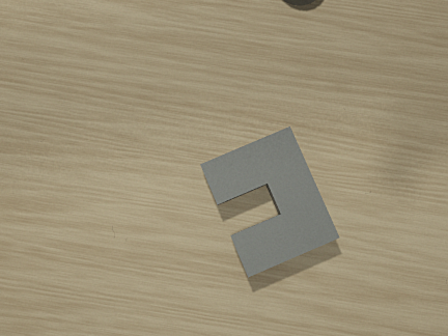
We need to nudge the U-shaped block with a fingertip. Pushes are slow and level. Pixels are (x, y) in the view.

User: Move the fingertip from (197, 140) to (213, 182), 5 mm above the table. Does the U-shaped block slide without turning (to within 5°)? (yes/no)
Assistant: no
